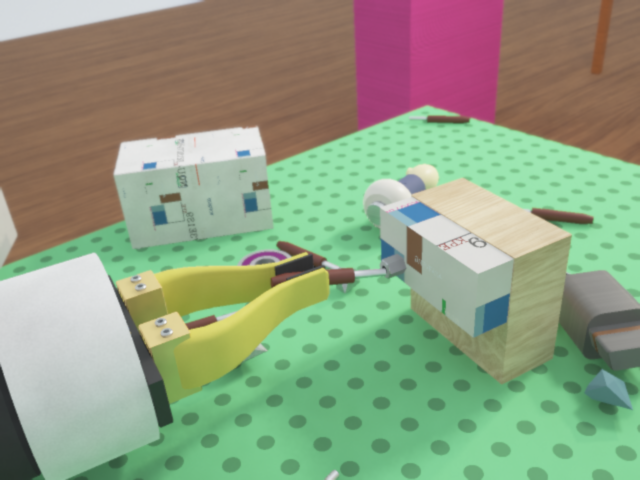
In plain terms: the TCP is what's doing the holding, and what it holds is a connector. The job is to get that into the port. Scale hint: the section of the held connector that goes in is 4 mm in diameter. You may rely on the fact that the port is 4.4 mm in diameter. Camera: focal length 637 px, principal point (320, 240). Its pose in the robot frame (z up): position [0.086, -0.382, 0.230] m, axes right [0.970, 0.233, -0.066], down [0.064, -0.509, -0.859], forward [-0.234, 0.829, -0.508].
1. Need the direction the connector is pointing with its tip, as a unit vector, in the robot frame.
[0.85, 0.50, -0.15]
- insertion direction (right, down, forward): [0.87, -0.30, 0.39]
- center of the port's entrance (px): (384, 269)
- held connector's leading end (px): (385, 272)
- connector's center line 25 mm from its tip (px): (339, 276)
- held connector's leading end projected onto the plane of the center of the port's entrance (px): (386, 271)
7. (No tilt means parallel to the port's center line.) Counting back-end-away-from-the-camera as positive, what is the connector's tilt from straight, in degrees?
4 degrees
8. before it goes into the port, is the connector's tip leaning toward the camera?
yes
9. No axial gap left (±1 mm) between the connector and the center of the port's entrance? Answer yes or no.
yes
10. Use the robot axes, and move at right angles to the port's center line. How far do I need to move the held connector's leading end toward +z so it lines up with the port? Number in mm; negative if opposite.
0
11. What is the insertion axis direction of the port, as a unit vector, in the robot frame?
[0.73, 0.68, 0.00]
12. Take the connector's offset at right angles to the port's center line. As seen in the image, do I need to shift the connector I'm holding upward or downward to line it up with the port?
upward
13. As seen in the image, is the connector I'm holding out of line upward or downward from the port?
downward
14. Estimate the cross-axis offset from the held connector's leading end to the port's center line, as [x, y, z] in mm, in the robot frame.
[-1.1, 1.2, 0.4]
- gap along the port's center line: 1 mm
